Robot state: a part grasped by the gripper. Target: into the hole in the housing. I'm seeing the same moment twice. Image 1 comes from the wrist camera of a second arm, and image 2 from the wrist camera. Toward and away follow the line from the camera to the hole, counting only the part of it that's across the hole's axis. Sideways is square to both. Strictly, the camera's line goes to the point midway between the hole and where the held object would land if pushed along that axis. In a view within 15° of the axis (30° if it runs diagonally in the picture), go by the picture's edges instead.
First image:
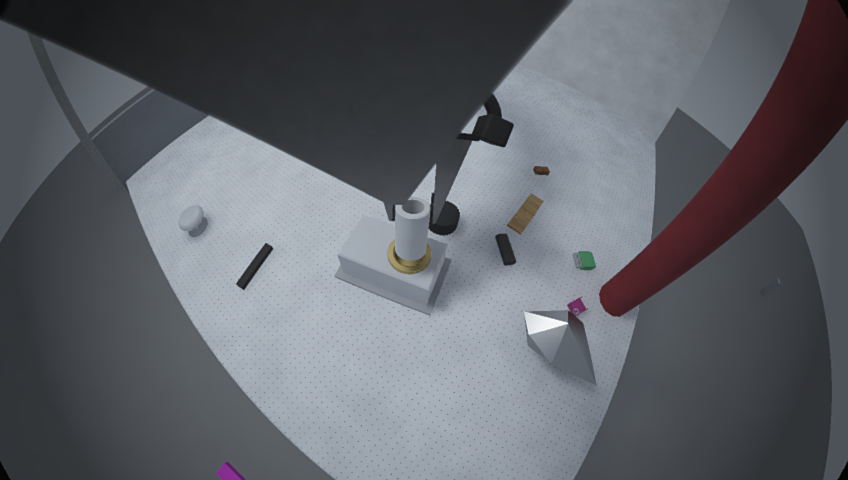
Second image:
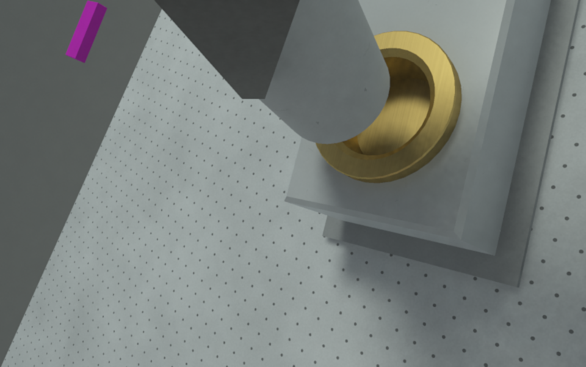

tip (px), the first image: (410, 248)
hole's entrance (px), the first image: (409, 252)
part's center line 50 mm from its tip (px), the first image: (412, 212)
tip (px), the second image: (333, 90)
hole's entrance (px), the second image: (376, 103)
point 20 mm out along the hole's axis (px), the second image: (345, 76)
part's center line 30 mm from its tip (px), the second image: (291, 32)
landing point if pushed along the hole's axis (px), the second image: (359, 111)
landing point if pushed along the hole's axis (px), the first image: (410, 256)

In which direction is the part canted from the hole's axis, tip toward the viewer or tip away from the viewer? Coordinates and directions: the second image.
away

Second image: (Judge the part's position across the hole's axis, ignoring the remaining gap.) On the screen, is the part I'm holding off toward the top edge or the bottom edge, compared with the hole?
bottom

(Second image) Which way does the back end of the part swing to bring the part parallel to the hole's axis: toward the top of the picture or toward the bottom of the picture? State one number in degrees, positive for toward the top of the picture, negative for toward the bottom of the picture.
-8.8

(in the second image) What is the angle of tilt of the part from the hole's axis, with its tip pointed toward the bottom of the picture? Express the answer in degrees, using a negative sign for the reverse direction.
8.8

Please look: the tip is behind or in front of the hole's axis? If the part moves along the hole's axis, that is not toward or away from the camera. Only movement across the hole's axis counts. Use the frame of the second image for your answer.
behind

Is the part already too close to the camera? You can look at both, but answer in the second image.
No
